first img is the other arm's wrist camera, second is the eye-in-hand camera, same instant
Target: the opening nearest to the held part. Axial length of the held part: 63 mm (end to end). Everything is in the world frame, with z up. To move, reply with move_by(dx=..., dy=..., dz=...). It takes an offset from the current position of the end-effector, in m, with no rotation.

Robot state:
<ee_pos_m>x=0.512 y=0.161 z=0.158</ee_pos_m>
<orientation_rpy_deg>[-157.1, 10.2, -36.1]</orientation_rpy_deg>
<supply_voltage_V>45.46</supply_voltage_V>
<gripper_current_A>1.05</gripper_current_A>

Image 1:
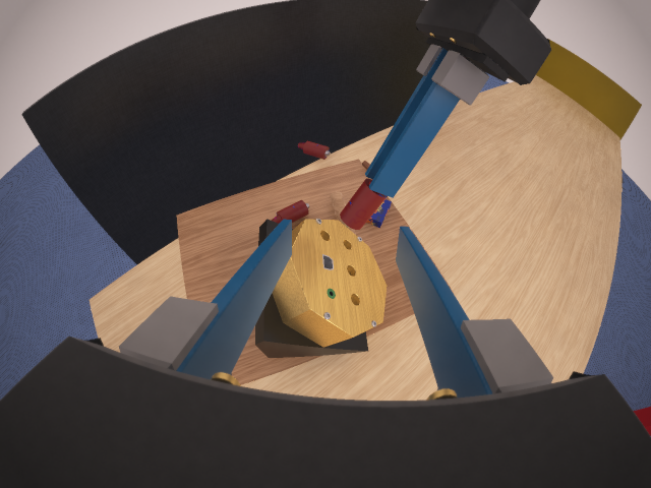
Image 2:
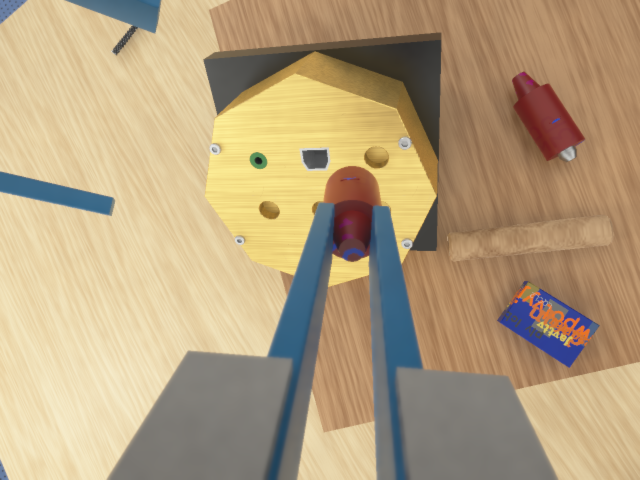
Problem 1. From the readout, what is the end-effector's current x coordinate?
0.512 m

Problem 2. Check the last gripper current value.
1.05 A
